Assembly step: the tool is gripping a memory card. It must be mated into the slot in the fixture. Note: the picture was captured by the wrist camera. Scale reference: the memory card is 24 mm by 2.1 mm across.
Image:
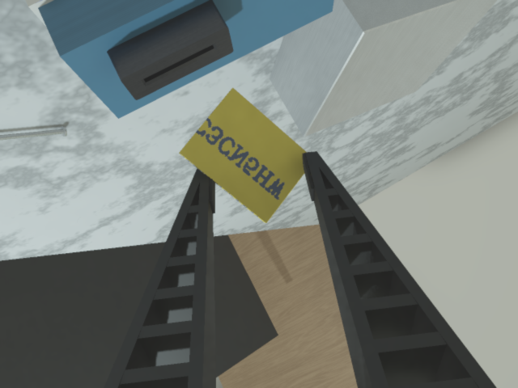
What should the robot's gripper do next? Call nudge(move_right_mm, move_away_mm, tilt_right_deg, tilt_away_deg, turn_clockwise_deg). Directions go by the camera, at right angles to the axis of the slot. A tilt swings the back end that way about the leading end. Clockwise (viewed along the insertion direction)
nudge(0.9, 11.0, -22, -26, -5)

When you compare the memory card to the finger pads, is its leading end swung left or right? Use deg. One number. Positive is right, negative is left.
-42
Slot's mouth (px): x=180, y=65
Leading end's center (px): x=205, y=120
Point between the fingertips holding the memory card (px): x=258, y=165
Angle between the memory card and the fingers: 72°
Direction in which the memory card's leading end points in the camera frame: [-0.76, -0.62, -0.21]
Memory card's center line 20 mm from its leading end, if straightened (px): x=237, y=180
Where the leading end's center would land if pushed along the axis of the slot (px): x=167, y=47
